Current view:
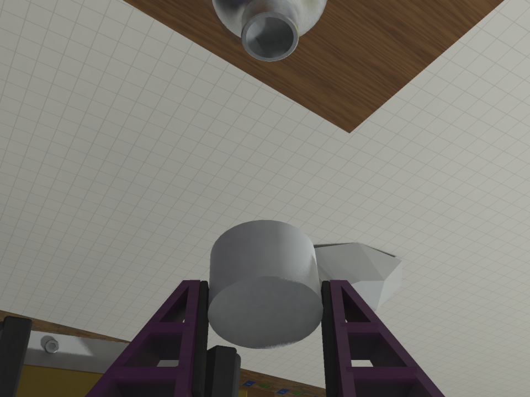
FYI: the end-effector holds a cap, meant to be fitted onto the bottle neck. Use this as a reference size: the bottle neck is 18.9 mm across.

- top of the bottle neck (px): (269, 38)
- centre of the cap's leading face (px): (262, 257)
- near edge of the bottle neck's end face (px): (269, 12)
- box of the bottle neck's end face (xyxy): [241, 12, 298, 61]
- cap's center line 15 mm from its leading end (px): (265, 307)
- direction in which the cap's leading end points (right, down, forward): [-0.04, -0.65, 0.76]
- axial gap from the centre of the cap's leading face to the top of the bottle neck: 83.0 mm
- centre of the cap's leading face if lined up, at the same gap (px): (271, 246)
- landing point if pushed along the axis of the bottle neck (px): (263, 50)

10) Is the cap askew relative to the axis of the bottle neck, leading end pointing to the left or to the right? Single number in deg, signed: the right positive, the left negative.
-2.4

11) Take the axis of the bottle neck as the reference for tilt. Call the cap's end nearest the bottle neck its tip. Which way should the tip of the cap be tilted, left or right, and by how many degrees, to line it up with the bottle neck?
Right, 2.4 degrees

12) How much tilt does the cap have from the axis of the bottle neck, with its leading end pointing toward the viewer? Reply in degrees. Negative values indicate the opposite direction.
-9.3

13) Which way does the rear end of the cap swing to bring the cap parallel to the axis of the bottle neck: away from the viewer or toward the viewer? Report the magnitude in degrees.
away, 9.3 degrees

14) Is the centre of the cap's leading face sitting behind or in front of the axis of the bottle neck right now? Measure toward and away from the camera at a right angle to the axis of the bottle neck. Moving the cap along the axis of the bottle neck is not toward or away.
behind

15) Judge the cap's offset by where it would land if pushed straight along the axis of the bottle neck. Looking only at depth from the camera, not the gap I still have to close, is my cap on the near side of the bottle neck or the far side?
It's on the far side.
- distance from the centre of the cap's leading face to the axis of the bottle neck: 5.1 mm
